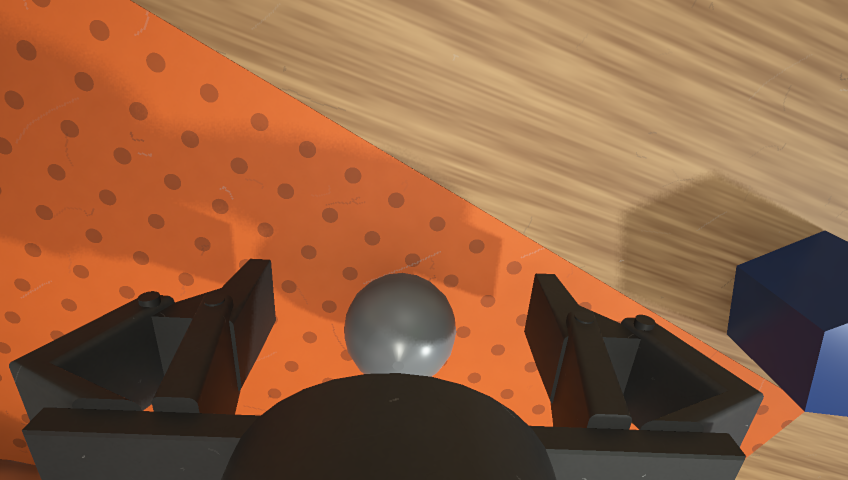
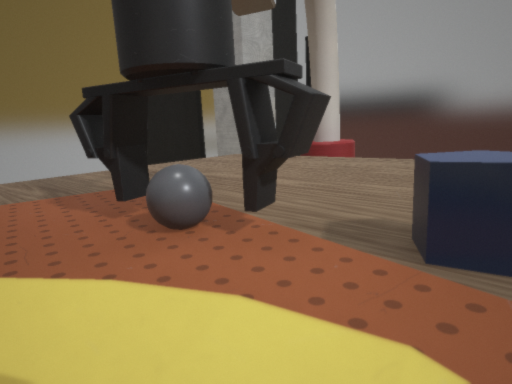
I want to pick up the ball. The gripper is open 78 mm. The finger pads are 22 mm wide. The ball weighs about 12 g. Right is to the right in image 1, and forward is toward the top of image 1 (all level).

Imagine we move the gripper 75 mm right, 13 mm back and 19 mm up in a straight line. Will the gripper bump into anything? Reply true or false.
true
